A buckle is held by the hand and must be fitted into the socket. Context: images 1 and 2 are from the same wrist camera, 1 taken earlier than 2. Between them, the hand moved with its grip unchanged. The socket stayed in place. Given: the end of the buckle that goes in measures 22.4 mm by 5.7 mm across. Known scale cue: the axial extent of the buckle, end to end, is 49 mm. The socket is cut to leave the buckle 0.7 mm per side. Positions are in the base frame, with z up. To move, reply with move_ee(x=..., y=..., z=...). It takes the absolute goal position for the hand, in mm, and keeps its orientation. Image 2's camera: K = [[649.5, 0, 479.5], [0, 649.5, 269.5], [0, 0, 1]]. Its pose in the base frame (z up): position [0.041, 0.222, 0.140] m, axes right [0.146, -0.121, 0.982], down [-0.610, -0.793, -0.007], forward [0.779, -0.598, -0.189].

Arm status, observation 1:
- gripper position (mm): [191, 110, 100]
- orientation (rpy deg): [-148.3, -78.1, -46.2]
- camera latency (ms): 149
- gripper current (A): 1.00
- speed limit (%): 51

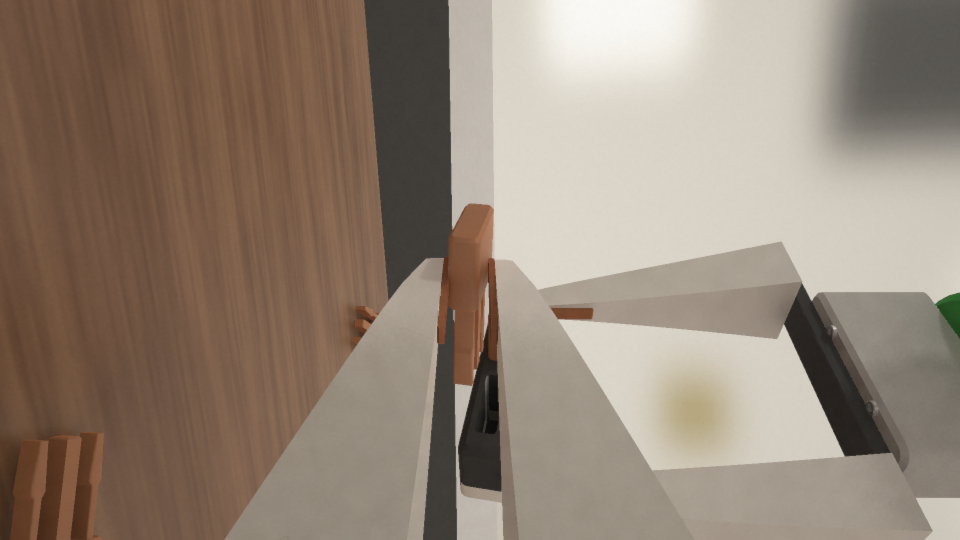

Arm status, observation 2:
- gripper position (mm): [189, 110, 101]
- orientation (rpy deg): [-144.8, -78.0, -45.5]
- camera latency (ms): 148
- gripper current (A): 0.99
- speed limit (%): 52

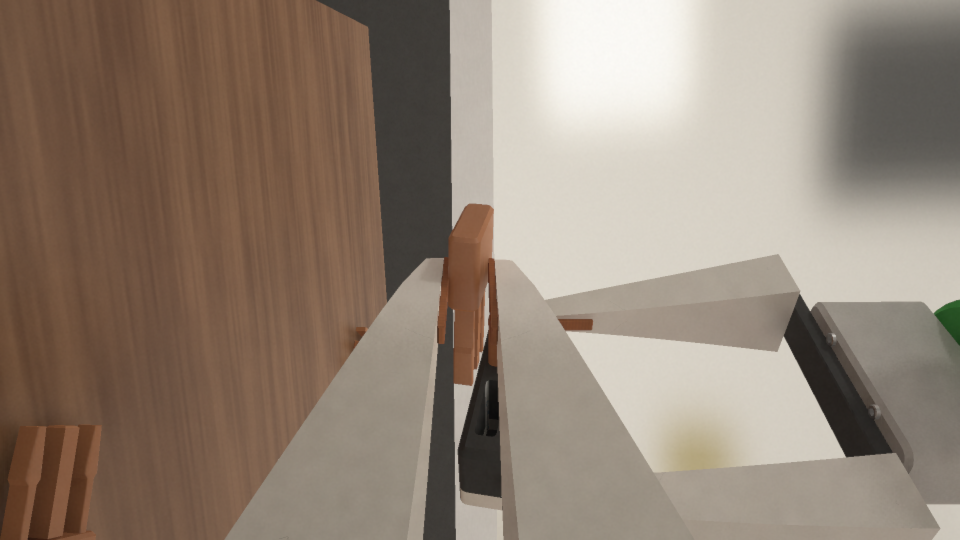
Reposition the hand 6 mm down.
move_ee(x=189, y=110, z=95)
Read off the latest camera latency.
148 ms
